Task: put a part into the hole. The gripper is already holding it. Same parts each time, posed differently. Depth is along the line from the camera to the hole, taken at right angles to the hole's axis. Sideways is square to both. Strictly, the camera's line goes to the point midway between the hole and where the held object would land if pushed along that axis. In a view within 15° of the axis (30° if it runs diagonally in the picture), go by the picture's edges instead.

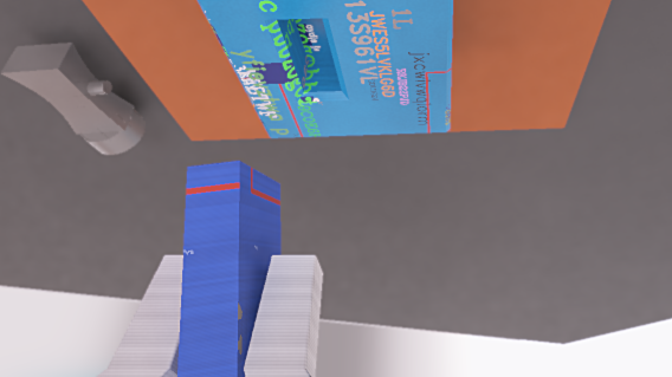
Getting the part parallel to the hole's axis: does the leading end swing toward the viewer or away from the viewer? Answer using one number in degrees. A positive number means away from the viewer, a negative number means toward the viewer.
14
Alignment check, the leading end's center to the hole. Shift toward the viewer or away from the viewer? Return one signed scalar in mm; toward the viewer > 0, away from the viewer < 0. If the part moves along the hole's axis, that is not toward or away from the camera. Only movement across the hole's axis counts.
6
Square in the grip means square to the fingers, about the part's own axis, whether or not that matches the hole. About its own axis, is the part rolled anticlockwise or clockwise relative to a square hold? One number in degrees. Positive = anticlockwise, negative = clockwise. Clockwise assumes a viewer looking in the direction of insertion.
-2
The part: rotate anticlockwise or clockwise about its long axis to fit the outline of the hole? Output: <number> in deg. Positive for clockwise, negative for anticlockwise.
0

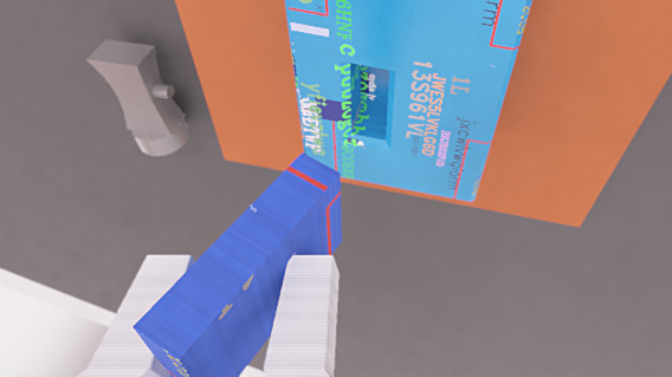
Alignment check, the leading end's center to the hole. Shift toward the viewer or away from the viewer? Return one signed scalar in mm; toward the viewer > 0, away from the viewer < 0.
0
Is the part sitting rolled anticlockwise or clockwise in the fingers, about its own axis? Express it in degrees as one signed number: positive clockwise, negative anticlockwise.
8
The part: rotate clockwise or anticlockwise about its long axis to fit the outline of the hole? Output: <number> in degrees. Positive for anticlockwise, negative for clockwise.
0

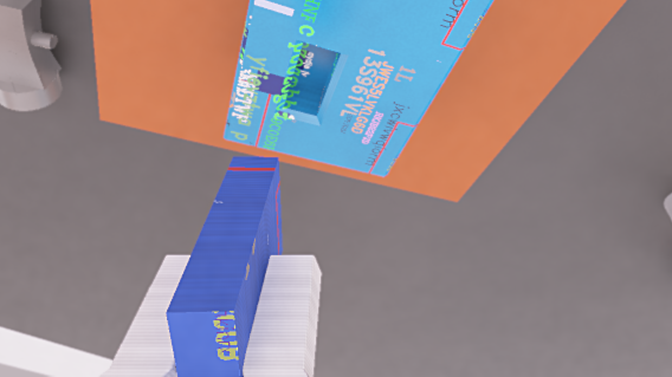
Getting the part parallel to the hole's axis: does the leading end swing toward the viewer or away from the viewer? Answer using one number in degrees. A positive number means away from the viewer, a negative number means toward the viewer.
-20
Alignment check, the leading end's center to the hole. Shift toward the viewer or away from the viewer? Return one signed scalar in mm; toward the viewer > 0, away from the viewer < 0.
4
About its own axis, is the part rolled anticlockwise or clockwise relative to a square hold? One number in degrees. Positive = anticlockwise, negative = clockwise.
-6
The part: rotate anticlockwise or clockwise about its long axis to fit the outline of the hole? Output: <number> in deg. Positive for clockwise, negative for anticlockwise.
16

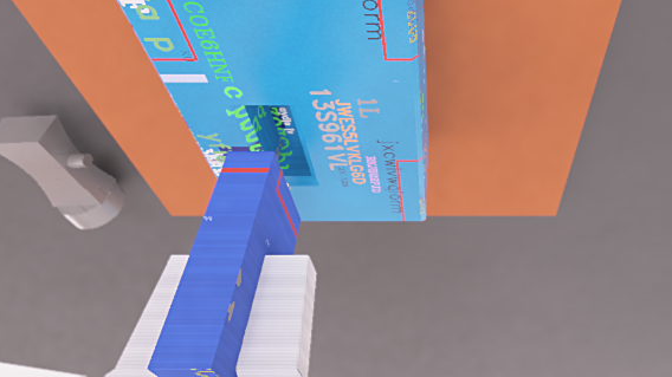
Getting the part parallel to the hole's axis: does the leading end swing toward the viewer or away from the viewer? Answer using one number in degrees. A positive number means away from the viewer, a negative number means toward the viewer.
0
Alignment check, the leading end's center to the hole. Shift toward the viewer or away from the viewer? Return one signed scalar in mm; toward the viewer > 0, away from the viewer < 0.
0
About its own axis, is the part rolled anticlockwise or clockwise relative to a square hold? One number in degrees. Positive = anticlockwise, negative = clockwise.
0
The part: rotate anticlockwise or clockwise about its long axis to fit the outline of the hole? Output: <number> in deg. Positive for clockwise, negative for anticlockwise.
0

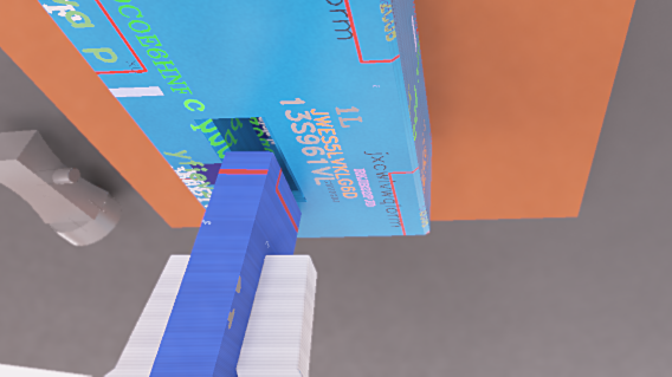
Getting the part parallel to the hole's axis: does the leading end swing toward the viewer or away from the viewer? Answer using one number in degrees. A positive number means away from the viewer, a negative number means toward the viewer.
2
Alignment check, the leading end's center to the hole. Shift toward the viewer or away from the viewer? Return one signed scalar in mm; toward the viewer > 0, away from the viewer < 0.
7
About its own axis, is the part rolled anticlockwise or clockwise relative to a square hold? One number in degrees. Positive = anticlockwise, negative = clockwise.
0
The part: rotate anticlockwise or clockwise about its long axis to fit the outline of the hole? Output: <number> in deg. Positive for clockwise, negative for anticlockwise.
-3

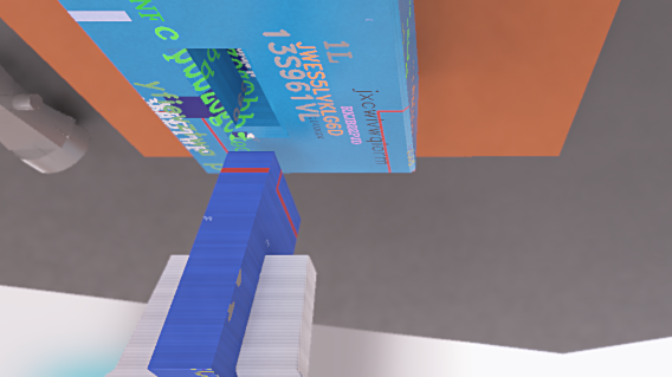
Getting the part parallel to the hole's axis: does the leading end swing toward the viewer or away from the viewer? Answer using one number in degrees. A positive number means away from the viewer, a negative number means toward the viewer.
-8
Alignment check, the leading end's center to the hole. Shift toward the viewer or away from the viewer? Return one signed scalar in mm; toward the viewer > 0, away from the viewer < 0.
21
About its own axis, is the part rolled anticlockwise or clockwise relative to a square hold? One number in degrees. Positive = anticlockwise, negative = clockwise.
0
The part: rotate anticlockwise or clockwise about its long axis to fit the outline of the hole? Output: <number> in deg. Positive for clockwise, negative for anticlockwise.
0

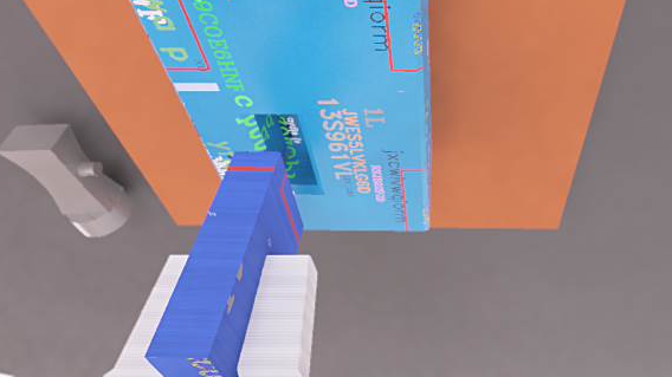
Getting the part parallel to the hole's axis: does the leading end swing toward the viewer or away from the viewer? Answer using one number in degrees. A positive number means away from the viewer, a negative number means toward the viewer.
-2
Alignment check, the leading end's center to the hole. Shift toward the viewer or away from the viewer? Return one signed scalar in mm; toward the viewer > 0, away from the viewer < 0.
-2
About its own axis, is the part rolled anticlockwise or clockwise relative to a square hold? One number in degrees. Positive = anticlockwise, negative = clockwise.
0
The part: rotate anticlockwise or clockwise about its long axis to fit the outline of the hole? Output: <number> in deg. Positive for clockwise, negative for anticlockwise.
0

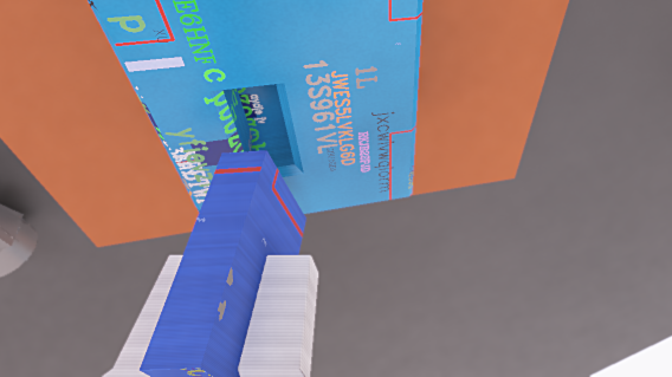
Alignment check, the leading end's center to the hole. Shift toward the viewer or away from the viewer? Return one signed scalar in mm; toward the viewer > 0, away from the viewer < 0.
12
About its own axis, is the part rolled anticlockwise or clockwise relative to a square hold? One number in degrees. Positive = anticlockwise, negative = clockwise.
6
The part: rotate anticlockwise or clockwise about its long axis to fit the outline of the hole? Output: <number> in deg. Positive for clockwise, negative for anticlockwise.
10
